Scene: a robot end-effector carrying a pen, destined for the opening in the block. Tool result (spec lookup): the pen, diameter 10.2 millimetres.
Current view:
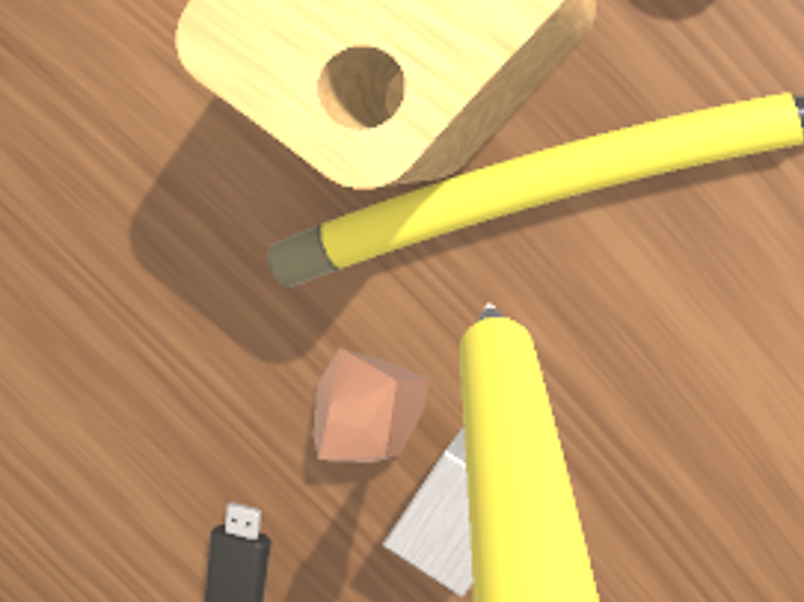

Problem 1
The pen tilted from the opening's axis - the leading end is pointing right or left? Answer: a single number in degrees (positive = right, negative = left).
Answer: -13
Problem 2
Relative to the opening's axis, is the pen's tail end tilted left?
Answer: no
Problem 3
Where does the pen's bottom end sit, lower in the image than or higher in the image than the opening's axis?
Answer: lower
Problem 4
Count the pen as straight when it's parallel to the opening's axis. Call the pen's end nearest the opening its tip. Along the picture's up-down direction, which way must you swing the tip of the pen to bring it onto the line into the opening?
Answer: Downward
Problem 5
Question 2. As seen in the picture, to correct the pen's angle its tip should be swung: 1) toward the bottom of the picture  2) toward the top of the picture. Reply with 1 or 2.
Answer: 1
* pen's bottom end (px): (489, 306)
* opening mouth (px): (360, 87)
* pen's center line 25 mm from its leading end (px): (497, 357)
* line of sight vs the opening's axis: 17°
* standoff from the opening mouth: 3.3 mm
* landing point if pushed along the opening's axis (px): (492, 303)
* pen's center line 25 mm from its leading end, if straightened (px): (456, 334)
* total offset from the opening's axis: 41.5 mm
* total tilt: 15°
